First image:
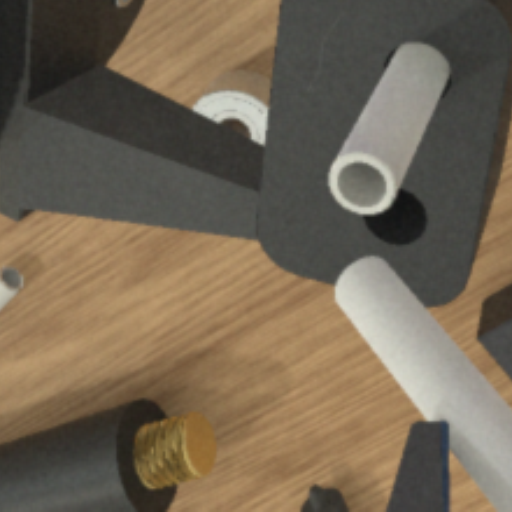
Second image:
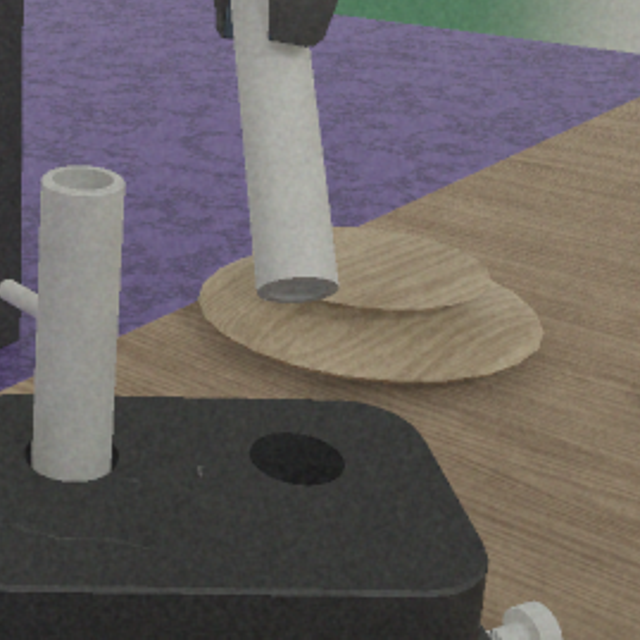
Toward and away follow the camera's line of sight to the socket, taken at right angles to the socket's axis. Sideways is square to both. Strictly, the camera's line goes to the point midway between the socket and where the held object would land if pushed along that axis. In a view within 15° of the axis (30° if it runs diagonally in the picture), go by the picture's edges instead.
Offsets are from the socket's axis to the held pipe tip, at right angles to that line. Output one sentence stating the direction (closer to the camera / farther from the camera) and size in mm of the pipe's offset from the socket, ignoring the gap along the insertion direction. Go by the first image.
The pipe is 1.2 mm closer to the camera.
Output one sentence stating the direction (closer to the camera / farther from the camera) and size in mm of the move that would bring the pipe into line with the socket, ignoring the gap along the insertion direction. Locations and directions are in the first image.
Move it 1.2 mm farther from the camera.
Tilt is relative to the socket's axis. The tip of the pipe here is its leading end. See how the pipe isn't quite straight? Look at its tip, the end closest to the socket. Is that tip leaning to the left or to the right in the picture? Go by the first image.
Left
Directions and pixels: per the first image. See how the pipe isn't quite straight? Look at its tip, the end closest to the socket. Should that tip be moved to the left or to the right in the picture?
Right
